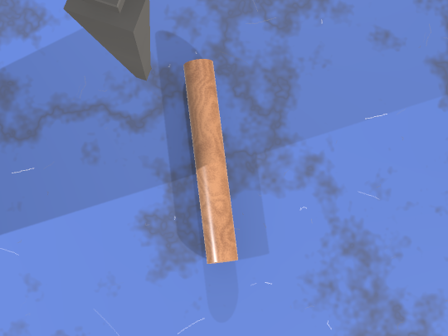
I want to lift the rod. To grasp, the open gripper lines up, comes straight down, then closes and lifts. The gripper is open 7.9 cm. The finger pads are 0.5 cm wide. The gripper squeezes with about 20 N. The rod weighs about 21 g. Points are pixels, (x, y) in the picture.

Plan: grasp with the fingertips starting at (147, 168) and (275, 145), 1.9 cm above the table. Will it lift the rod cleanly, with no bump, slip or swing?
No
